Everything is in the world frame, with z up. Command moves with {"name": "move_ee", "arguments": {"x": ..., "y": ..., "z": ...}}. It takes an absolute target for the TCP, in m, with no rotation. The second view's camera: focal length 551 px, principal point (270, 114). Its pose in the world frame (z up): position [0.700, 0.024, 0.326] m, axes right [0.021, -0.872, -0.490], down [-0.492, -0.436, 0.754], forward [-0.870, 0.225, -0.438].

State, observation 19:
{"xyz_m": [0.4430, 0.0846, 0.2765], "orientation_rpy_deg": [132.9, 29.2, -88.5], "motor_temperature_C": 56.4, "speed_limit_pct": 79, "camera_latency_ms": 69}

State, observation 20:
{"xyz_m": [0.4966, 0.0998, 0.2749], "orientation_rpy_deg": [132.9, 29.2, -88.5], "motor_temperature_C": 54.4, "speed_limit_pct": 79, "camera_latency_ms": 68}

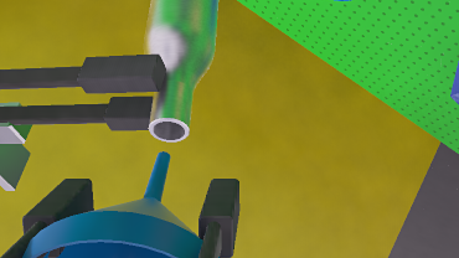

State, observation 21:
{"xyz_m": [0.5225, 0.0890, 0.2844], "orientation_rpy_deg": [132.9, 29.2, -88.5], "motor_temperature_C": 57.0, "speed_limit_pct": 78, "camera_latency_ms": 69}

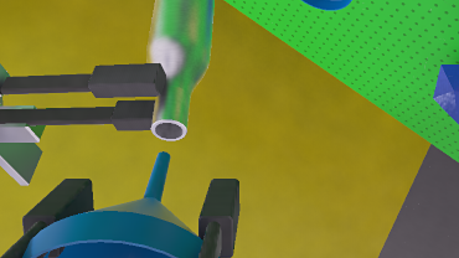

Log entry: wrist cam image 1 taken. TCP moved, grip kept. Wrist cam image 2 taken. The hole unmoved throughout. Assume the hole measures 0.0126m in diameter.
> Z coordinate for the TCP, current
0.2844 m

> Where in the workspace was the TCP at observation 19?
[0.4430, 0.0846, 0.2765]

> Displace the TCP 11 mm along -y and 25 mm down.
{"name": "move_ee", "arguments": {"x": 0.5225, "y": 0.0780, "z": 0.2594}}
